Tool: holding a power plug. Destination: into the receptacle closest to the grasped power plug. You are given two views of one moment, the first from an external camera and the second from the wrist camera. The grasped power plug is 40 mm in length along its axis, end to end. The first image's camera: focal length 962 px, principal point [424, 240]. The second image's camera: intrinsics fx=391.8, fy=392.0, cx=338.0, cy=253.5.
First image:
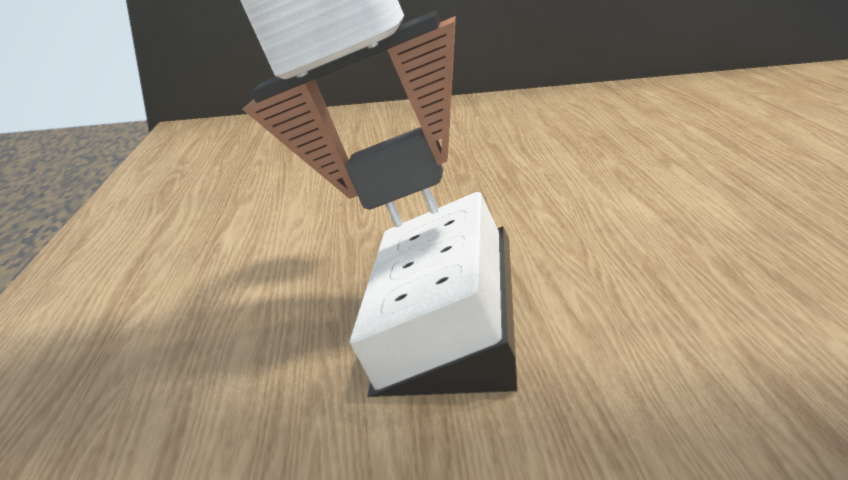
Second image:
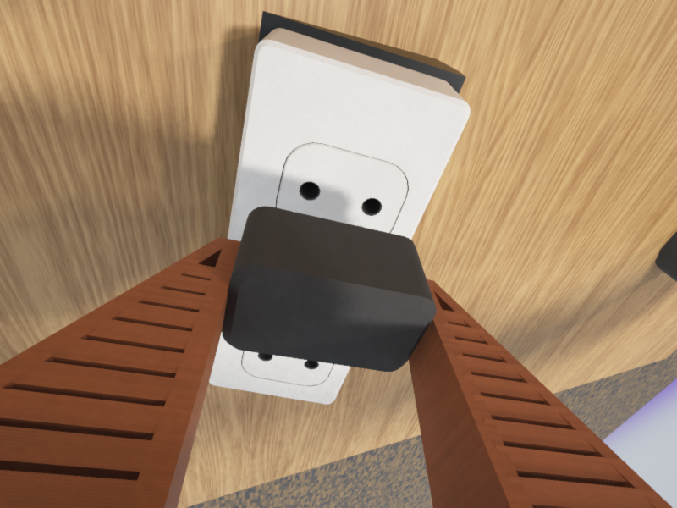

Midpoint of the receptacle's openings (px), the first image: [431, 230]
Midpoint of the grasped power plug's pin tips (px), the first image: [417, 219]
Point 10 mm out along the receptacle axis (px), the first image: [423, 212]
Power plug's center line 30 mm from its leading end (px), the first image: [392, 163]
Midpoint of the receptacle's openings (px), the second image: [341, 199]
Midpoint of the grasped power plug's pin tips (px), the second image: [325, 223]
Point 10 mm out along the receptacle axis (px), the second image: [341, 216]
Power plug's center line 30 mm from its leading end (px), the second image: [327, 297]
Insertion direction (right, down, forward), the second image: [0.00, -0.59, 0.81]
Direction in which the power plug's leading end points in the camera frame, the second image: [-0.04, -0.60, 0.80]
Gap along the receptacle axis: 9.1 mm
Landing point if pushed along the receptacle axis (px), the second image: [326, 207]
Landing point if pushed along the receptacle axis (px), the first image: [425, 235]
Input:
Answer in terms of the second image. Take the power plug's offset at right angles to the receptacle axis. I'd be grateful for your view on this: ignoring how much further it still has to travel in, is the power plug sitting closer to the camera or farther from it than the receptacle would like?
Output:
farther
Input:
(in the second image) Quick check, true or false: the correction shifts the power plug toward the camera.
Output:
True
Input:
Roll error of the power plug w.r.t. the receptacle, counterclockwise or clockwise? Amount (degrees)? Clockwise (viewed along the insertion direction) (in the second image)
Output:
0°
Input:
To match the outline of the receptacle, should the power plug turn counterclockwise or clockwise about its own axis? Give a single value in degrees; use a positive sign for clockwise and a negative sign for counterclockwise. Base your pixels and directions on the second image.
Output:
0
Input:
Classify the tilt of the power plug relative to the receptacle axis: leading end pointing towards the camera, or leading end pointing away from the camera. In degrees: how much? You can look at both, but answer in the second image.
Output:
Towards, 1°
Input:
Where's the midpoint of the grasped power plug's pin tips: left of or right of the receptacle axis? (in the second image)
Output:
Left
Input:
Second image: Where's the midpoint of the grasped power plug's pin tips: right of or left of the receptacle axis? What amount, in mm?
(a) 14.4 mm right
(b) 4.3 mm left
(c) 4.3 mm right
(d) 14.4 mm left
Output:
b
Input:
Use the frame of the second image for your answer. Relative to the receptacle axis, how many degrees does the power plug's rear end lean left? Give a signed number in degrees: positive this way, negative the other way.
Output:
-2
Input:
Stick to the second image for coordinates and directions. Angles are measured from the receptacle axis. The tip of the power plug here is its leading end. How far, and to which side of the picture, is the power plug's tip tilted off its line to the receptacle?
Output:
2° to the left
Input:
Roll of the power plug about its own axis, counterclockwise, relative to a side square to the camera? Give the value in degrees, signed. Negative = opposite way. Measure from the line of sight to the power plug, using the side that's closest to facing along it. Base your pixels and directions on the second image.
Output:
-16
